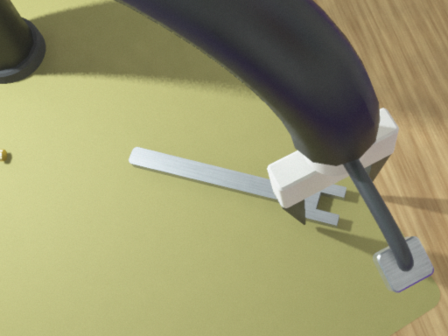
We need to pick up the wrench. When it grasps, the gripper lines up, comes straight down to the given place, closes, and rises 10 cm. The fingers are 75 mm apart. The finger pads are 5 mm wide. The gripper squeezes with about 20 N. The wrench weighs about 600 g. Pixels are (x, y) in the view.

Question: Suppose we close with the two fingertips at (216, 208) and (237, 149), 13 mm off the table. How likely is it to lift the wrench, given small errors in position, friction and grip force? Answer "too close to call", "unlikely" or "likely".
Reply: too close to call
